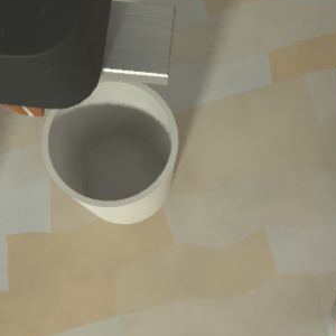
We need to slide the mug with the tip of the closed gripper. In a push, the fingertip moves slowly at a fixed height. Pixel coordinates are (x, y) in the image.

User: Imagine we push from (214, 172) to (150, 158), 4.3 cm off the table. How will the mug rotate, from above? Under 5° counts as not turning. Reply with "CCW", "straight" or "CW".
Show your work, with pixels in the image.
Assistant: In the image, it goes mostly left.
The center of mass is at (121, 156).
The push's line passes through the center of mass.
Pushing left, through the center of mass, slides it with almost no turn.
Answer: straight
